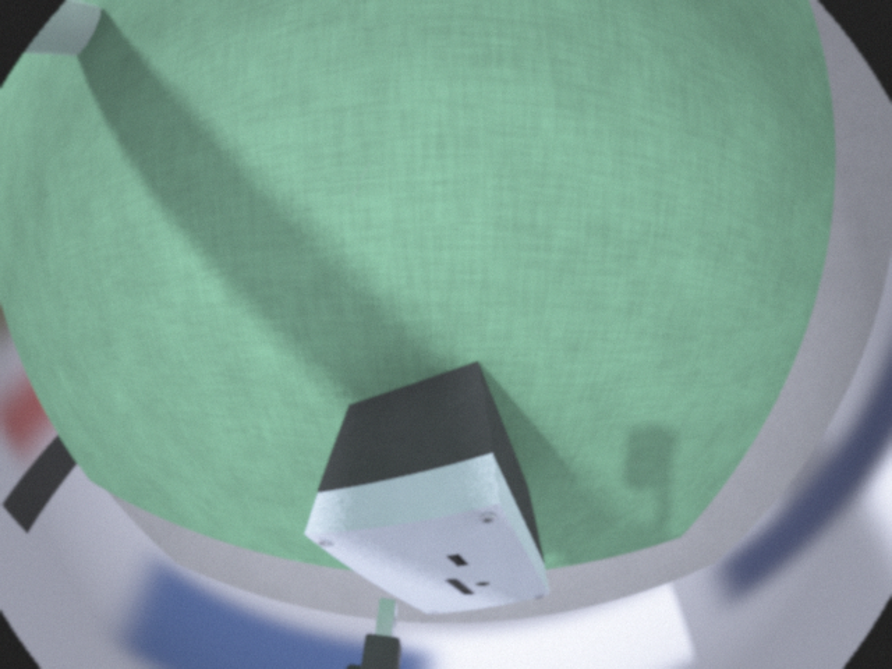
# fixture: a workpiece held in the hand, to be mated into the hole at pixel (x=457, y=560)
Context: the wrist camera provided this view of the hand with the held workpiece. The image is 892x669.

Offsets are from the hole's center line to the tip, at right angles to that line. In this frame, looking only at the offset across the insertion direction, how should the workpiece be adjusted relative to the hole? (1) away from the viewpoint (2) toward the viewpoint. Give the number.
1

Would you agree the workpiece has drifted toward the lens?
Yes

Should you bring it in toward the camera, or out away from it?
Out away from it

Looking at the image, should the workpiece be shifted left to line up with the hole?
No
